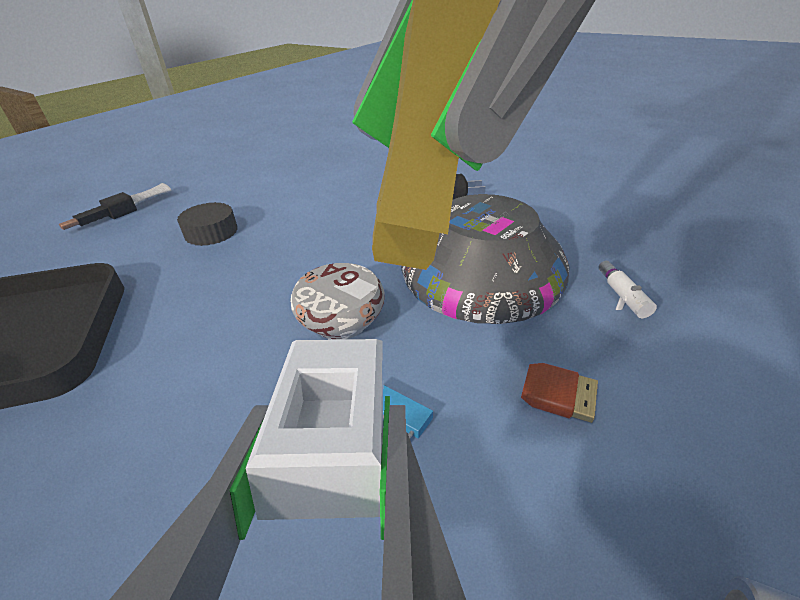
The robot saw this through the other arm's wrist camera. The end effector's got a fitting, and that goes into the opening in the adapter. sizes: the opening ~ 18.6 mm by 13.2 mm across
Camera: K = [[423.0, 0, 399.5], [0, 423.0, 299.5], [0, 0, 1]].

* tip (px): x=398, y=257
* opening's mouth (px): x=321, y=395
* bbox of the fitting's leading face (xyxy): [374, 246, 426, 270]
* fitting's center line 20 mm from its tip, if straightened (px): x=398, y=165
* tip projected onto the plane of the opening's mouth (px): x=398, y=356
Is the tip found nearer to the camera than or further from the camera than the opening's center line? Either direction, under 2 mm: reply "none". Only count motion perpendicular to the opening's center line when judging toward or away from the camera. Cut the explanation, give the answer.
further
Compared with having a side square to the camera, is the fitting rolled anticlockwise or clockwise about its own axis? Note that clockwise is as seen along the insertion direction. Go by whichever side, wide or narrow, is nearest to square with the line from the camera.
anticlockwise
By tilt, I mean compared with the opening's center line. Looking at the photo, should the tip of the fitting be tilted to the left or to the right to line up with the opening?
To the right.
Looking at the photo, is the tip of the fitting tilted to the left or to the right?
To the left.
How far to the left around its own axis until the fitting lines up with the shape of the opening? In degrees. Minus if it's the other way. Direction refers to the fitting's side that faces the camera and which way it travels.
0.6
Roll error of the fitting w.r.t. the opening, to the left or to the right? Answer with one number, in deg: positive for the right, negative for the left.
0.6
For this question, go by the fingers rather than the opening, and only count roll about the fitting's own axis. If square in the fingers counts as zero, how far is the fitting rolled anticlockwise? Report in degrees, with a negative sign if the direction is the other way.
-27.0
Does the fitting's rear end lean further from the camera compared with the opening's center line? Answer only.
yes
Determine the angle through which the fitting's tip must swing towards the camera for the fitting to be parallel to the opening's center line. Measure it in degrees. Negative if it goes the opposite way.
-7.9
